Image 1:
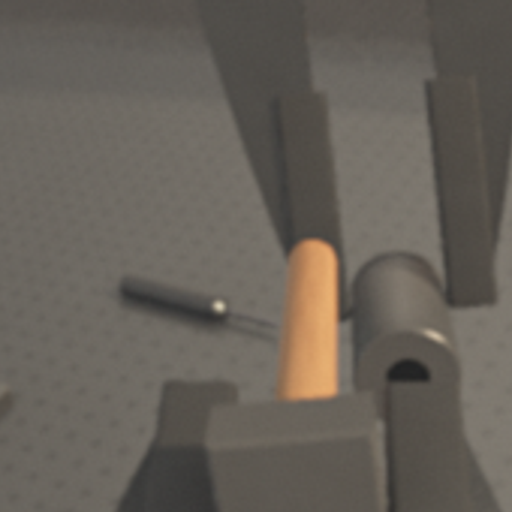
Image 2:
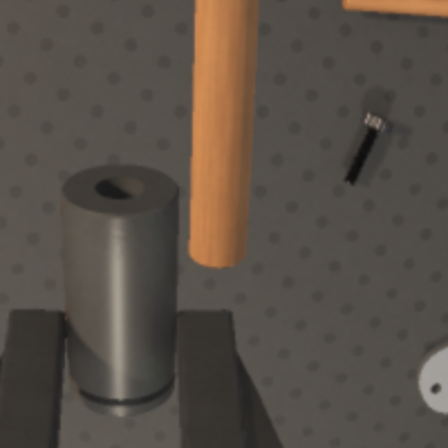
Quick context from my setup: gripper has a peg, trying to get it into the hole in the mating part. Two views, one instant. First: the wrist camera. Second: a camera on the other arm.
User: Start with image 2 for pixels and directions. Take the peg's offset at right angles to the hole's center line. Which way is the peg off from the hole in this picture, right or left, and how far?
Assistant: Right, 13.2 mm
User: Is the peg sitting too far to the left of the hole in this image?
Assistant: No
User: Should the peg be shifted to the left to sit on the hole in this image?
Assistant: Yes
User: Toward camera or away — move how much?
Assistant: 21.7 mm away from the camera.
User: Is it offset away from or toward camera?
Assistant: Toward
